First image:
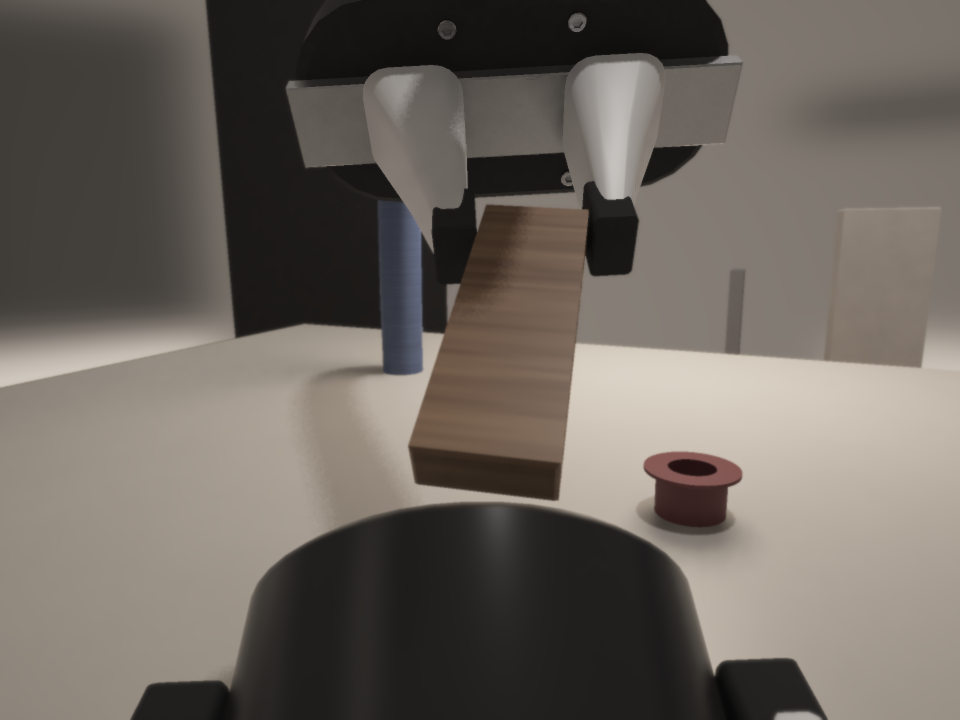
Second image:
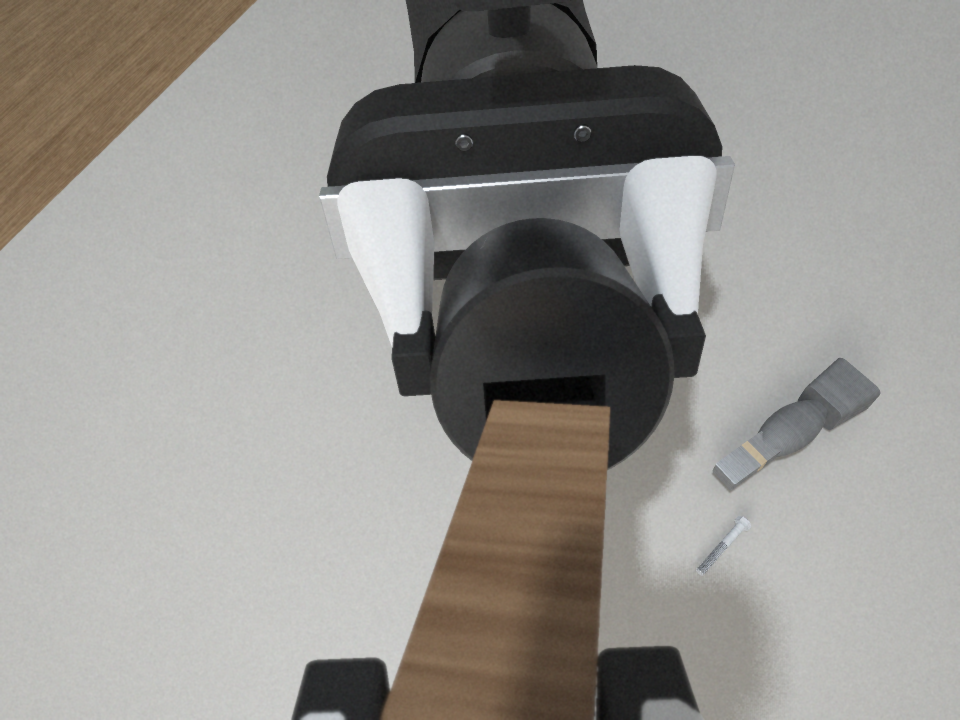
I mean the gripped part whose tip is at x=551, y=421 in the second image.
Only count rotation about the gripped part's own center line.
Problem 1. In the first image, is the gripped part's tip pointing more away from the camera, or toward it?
Toward

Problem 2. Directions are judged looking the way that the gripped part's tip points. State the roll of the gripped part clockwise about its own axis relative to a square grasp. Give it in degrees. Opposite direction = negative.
0
